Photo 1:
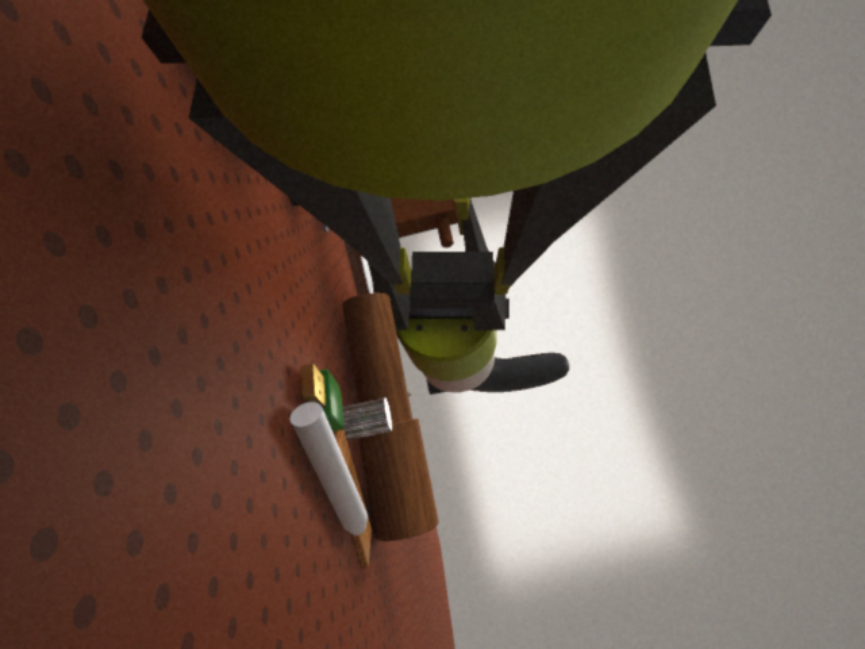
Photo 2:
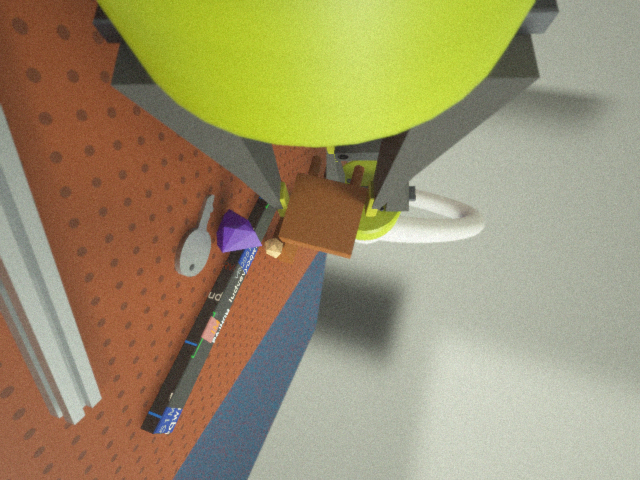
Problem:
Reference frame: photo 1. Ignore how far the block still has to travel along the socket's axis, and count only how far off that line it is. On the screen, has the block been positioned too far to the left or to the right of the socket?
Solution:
It has been positioned too far to the left.
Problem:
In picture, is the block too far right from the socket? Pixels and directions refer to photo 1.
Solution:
No
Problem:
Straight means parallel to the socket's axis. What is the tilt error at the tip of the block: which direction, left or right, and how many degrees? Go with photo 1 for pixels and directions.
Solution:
Right, 12.2°
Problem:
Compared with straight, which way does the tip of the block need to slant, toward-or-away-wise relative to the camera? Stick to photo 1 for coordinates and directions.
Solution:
Away from the camera
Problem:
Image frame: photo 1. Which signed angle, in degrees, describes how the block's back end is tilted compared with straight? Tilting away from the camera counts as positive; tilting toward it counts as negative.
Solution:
+1.9°
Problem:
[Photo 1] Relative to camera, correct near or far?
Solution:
Near
